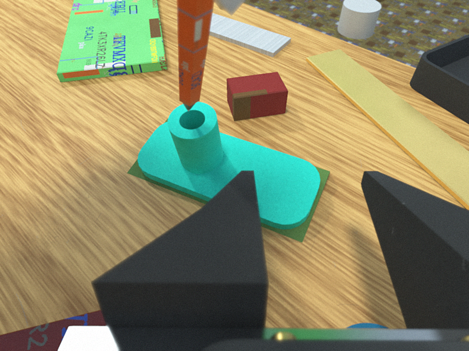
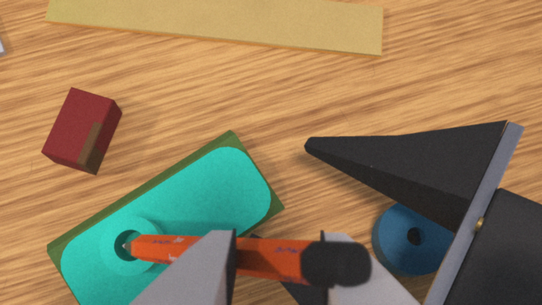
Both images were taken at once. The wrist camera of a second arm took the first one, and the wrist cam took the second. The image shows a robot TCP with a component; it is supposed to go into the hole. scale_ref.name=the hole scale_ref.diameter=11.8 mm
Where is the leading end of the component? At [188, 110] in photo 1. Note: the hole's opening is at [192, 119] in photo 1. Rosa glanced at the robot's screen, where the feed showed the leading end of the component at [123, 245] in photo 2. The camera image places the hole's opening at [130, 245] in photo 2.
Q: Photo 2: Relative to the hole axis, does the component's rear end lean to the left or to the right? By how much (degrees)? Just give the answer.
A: Right, 28.5 degrees
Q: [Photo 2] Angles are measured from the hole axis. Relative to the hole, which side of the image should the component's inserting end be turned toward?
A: Right
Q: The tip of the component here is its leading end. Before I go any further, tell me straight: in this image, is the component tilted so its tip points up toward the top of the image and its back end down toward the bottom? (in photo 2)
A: Yes
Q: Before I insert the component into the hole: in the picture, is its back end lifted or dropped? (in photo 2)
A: Dropped
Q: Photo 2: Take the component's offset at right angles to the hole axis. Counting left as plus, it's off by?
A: 2 mm
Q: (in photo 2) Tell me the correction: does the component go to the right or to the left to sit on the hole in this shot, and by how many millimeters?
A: To the right, 2 millimeters
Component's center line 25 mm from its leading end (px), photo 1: [189, 88]
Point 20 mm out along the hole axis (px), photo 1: [183, 85]
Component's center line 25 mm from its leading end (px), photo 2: [149, 248]
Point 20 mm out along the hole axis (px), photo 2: [121, 245]
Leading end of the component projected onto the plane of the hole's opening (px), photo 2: [125, 245]
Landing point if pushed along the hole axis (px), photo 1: [190, 117]
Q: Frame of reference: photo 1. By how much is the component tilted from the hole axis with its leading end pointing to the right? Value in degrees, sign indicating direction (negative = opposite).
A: -5.7
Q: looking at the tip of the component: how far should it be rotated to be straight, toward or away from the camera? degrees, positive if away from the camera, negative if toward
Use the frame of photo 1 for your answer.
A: -28.0°
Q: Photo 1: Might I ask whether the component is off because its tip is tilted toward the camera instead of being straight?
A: No
